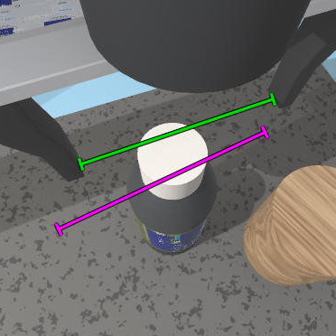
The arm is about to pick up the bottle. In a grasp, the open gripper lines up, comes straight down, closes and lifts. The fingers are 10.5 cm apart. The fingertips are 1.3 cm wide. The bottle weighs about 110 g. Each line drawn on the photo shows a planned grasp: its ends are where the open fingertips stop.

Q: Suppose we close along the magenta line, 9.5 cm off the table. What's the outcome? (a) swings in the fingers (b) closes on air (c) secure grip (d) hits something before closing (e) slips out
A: c
